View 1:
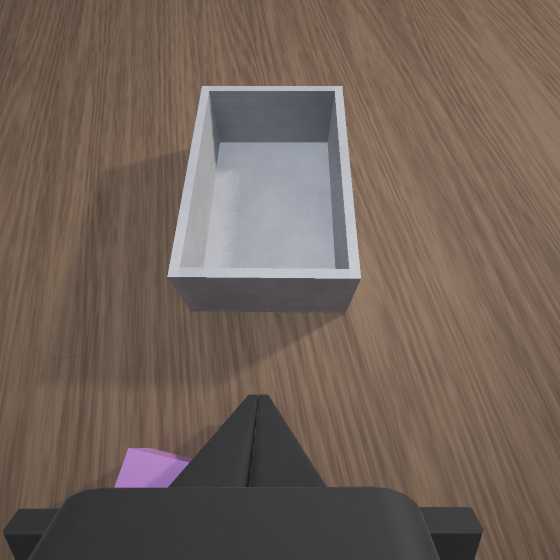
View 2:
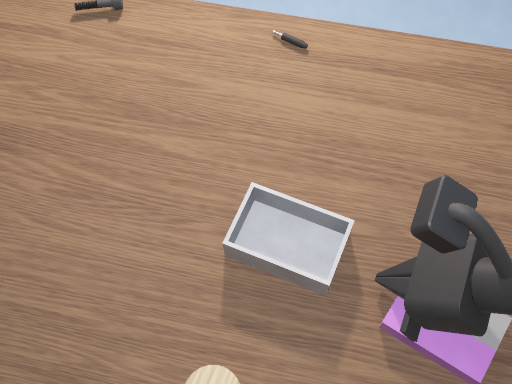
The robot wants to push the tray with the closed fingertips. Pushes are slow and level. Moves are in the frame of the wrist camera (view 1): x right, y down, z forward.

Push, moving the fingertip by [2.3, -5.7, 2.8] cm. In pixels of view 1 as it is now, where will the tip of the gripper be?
[311, 256]

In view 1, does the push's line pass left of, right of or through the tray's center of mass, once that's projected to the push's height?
Right of it

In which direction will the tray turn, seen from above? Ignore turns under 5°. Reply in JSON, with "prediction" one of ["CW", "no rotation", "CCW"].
{"prediction": "CCW"}

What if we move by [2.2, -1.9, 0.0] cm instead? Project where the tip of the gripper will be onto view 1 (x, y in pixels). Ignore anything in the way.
[315, 350]
